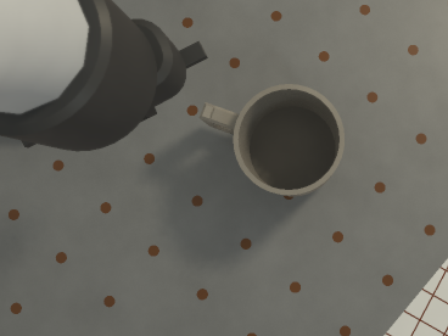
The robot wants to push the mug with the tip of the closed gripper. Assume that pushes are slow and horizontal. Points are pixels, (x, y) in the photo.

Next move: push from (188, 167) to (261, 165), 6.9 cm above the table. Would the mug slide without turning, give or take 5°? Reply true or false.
false
